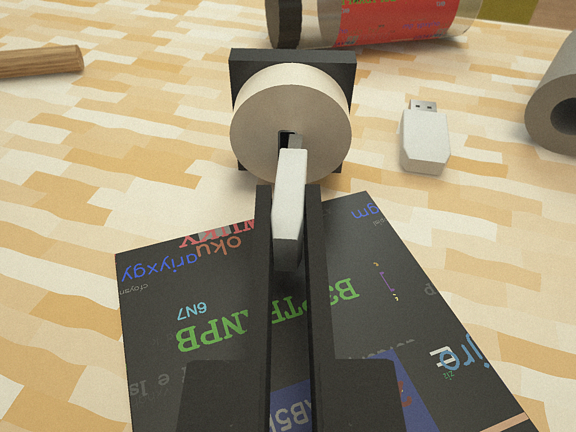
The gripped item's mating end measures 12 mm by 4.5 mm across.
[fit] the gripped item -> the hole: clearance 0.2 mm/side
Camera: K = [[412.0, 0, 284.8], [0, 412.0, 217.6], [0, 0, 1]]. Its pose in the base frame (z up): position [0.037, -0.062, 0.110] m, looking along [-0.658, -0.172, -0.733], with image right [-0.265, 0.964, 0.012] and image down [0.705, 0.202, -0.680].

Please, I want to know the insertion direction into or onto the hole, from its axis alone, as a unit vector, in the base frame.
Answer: [-0.97, -0.24, 0.00]
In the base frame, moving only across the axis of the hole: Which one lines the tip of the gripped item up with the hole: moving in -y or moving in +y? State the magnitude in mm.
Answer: 2.9 mm -y
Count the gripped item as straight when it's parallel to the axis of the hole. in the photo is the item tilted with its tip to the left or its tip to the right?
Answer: right
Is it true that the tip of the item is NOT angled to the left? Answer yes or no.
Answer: yes
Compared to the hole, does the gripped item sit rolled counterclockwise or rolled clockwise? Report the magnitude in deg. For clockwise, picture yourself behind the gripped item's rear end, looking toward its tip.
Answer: 1° counterclockwise
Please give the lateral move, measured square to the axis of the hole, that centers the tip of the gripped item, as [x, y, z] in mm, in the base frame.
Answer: [0.7, -2.9, 0.2]
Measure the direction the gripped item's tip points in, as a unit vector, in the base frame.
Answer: [-0.98, -0.19, 0.00]
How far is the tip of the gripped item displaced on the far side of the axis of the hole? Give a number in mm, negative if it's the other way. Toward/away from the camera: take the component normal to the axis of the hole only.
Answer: 0.2
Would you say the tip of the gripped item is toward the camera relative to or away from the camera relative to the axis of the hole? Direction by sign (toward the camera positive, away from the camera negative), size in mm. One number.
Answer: -0.2
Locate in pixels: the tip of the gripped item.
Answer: (295, 148)
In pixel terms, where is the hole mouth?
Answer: (287, 147)
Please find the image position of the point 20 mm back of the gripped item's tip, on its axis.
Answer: (292, 187)
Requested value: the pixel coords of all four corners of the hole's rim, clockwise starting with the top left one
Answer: (280, 131), (295, 132), (294, 161), (280, 161)
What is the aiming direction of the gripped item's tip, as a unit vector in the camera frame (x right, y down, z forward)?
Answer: [0.08, -0.73, 0.68]
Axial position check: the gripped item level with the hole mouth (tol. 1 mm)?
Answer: yes
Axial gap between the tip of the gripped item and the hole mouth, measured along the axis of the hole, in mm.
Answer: 0.3 mm
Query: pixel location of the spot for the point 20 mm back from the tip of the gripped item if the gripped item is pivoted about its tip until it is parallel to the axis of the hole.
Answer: (295, 188)
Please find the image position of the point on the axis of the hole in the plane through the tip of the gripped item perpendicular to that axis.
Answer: (287, 147)
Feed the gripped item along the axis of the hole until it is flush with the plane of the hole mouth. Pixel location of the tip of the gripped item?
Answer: (295, 147)
